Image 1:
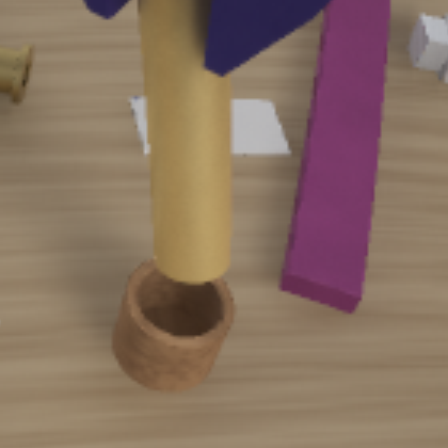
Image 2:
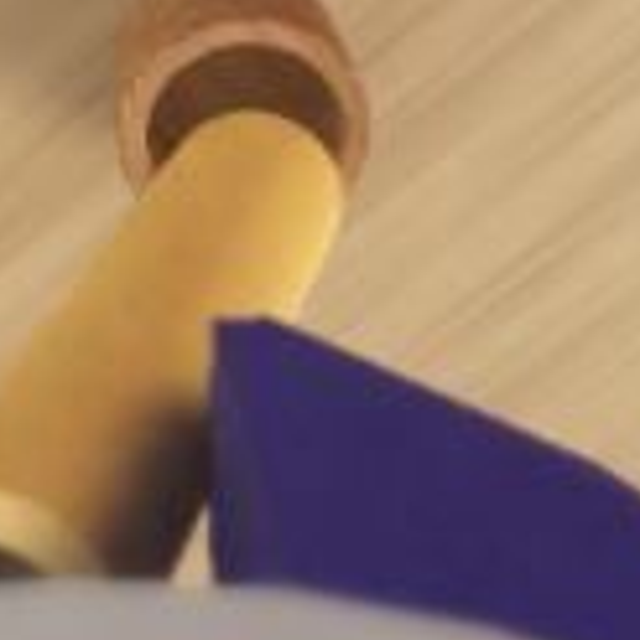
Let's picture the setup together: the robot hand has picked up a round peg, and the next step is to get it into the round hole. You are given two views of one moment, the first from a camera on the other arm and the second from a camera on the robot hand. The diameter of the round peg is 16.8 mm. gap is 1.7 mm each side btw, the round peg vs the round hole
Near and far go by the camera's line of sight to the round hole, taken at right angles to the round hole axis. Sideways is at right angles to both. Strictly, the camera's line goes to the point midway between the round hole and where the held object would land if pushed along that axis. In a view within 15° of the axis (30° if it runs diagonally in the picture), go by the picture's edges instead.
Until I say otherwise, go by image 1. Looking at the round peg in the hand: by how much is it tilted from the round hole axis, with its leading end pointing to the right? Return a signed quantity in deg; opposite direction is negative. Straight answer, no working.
15
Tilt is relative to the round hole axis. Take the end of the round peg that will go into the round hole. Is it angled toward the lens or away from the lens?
Toward the lens
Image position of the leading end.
(192, 265)
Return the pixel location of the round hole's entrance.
(180, 299)
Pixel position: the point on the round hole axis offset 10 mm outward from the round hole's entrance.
(189, 274)
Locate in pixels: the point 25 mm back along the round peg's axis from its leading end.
(190, 172)
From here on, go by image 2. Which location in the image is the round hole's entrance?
(244, 138)
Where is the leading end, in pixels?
(257, 189)
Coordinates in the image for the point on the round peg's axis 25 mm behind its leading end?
(201, 280)
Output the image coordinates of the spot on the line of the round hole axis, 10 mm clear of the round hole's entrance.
(255, 176)
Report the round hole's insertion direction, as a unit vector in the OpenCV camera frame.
[0.00, -0.39, 0.92]
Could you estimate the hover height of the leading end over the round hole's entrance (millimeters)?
13.2
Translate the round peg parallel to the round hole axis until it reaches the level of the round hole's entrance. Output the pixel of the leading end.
(243, 137)
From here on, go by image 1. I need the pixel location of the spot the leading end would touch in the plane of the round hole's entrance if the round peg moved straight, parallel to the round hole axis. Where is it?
(180, 298)
